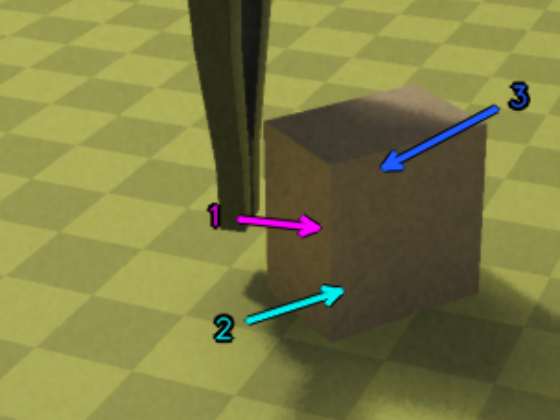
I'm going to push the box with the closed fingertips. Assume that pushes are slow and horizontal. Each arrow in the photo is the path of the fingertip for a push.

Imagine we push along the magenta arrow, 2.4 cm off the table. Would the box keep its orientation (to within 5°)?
No.
